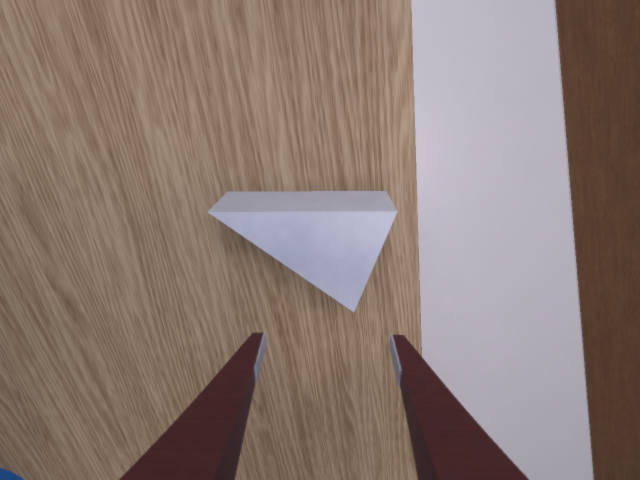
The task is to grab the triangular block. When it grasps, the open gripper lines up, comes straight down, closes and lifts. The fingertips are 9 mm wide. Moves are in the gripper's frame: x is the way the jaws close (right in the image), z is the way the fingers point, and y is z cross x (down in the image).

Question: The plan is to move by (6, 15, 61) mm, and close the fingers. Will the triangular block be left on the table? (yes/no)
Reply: yes
